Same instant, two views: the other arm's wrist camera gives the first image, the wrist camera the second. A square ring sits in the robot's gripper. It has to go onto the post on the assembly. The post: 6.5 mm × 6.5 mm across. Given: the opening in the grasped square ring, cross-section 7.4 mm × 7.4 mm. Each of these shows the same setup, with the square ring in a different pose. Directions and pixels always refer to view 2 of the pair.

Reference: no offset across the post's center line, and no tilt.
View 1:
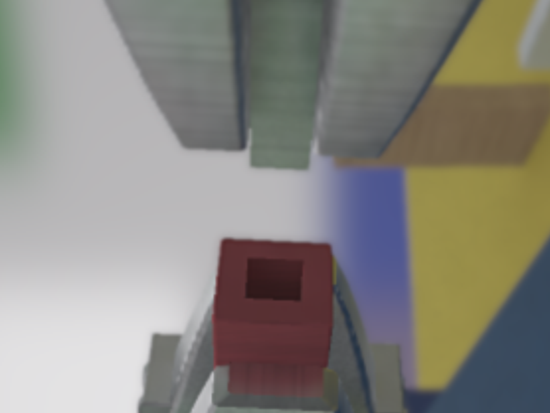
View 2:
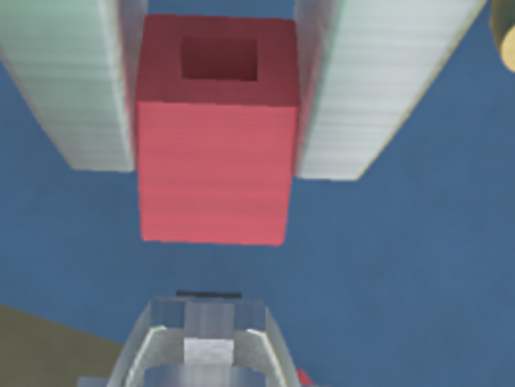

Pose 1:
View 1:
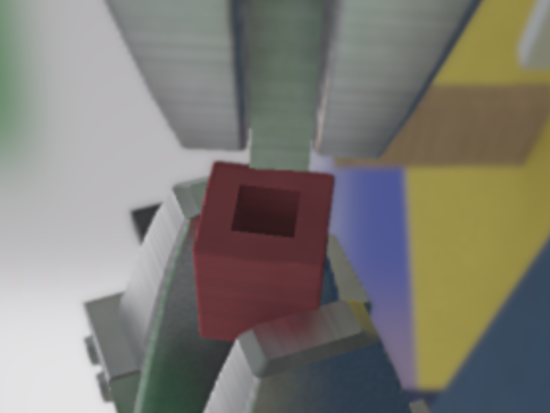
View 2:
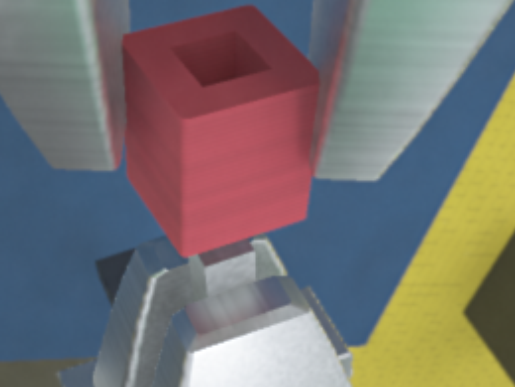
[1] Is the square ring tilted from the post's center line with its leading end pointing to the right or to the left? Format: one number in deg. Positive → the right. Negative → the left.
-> -5
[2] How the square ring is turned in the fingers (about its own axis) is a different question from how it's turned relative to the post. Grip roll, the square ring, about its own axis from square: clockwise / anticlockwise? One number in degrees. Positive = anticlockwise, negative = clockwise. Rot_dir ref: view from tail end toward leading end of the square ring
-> 28
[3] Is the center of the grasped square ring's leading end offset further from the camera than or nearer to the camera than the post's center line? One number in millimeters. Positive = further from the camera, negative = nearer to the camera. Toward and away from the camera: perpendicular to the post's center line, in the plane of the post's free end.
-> -1
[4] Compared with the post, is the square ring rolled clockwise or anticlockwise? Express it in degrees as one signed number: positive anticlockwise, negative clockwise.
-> 5
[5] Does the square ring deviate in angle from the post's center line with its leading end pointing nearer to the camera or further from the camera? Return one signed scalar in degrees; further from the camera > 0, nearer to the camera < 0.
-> -2
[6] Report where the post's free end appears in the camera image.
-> (220, 241)

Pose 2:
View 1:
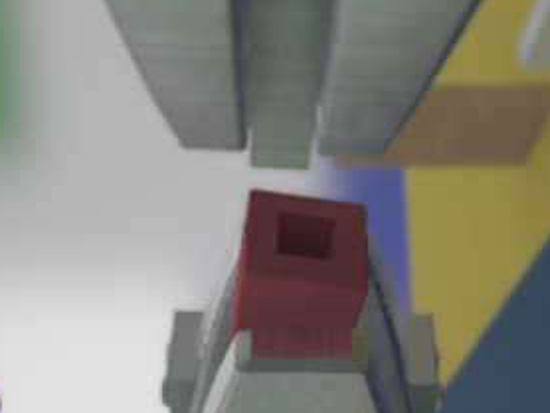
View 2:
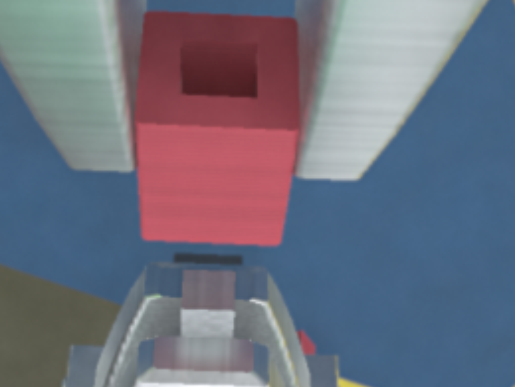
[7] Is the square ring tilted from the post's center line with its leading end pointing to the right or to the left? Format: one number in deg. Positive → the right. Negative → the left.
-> -1
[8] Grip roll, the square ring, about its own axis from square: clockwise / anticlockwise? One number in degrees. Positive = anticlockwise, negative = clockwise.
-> 0
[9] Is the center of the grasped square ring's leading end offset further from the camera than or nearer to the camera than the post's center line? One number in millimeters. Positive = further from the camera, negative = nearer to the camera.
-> 4
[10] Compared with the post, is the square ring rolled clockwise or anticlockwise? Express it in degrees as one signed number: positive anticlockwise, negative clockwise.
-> 0
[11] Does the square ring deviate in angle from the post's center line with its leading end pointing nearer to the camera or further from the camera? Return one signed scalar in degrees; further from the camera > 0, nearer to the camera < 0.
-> 6
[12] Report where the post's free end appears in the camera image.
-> (208, 289)

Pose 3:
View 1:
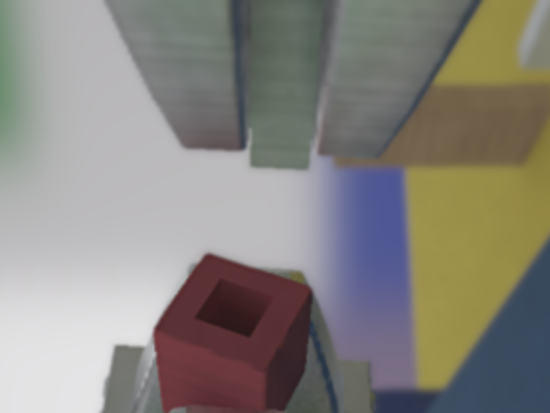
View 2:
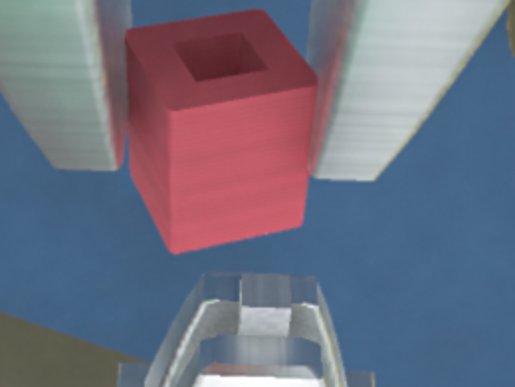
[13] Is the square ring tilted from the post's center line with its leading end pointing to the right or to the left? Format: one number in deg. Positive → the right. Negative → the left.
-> 0
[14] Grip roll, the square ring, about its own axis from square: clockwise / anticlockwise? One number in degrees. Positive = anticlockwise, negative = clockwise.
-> 22
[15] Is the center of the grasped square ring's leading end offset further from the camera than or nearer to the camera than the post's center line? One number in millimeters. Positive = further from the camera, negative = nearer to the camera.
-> -5
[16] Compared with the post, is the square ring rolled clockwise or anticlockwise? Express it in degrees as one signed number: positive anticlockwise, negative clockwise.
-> 22
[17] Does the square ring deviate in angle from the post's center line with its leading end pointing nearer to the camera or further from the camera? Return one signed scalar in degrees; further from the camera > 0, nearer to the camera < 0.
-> 0
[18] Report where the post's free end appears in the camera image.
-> (266, 290)

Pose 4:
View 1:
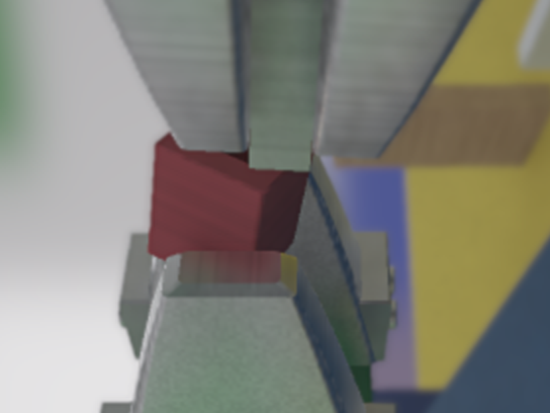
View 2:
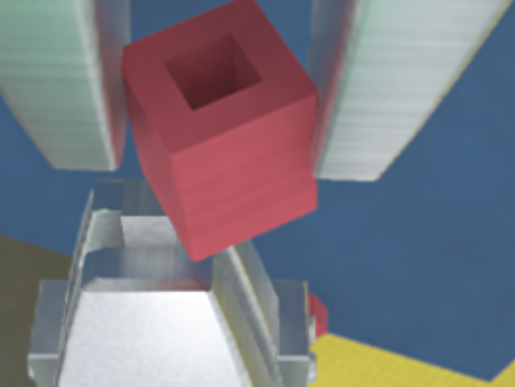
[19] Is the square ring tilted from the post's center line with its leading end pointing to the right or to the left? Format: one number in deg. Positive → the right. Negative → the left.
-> 5
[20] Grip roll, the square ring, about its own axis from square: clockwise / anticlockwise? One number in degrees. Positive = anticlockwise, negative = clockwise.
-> 26
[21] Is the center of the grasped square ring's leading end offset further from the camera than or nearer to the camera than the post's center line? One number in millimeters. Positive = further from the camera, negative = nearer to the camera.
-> -6
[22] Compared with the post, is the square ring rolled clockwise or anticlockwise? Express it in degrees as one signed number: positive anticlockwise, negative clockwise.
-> 25
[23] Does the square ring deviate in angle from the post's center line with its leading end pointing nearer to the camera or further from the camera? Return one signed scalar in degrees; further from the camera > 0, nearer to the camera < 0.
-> 7
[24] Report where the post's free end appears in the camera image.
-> (149, 197)

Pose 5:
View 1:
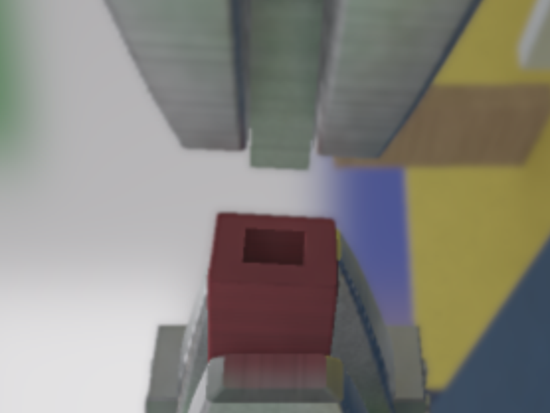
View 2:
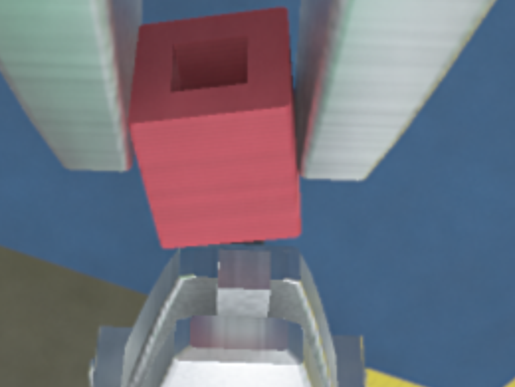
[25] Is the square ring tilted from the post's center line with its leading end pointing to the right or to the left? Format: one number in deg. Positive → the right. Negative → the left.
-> 10
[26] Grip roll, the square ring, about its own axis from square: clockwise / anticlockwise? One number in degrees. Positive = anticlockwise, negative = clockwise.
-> 0
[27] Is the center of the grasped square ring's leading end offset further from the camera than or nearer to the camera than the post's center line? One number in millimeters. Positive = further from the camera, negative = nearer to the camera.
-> 0
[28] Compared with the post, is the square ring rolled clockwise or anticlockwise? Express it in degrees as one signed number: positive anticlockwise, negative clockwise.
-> 0
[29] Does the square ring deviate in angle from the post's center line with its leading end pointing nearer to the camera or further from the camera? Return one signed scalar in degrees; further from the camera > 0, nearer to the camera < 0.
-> 1
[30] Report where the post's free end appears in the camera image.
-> (244, 269)
